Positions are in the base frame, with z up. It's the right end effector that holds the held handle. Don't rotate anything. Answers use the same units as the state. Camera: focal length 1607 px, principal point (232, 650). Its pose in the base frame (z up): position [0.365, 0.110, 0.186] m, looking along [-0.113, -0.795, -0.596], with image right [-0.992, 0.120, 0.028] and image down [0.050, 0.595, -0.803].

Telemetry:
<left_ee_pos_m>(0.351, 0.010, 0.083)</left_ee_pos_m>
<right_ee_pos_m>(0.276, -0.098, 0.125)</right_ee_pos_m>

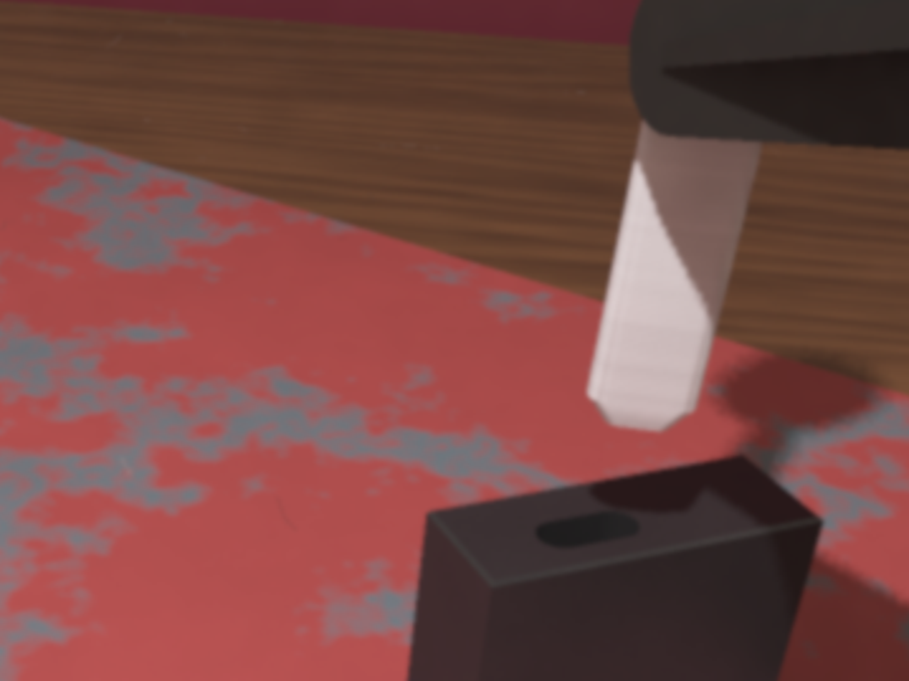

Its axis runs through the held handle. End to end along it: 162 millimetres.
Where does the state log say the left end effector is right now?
(0.351, 0.010, 0.083)
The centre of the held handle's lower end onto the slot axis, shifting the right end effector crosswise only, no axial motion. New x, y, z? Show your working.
Now at (0.276, -0.098, 0.125)
Move by (0.003, -0.004, 0.000)
x: 0.276 + 0.003 = 0.279
y: -0.098 - 0.004 = -0.102
z: 0.125 + 0.000 = 0.125
Answer: (0.279, -0.102, 0.125)
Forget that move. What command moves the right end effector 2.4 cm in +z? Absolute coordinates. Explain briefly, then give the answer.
Now at (0.276, -0.098, 0.125)
Move by (0.000, 0.000, 0.024)
x: 0.276 + 0.000 = 0.276
y: -0.098 + 0.000 = -0.098
z: 0.125 + 0.024 = 0.149
Answer: (0.276, -0.098, 0.149)
